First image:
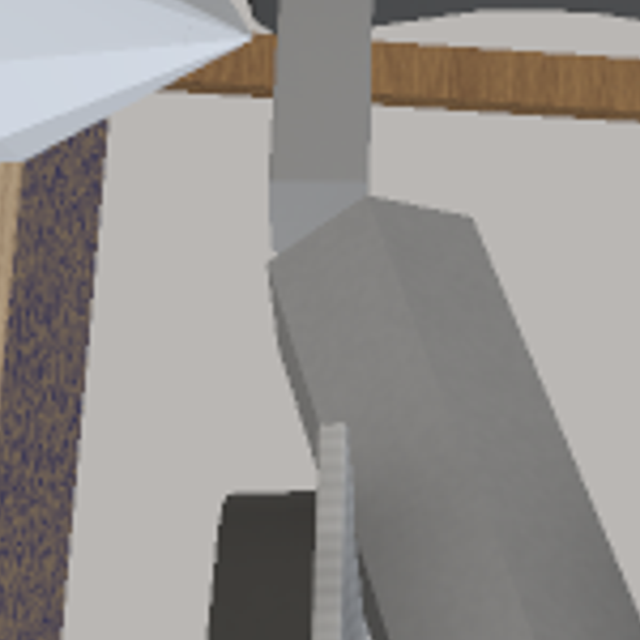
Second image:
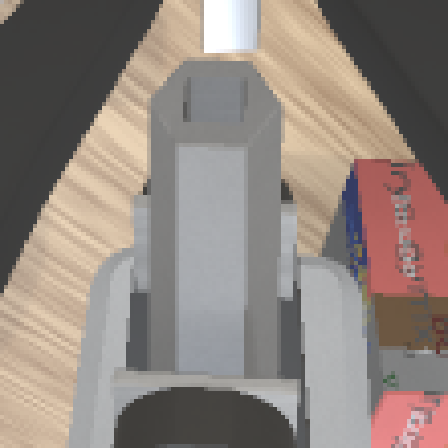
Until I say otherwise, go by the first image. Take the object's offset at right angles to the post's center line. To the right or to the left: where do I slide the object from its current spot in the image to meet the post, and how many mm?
To the left, 3.5 mm
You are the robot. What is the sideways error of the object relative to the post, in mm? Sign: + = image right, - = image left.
+3.5 mm
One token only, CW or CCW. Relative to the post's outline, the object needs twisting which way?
CW
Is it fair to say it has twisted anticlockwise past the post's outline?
Yes
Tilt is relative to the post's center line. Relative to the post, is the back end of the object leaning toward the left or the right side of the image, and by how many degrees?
Toward the right side, 15 degrees
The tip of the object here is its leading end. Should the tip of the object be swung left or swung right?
It should be swung right.
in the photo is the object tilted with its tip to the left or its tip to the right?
left
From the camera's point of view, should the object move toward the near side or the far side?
Toward the far side.
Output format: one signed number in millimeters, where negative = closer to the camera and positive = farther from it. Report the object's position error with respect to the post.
-1.7
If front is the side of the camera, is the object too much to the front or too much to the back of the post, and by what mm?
Too much to the front, 1.7 mm.
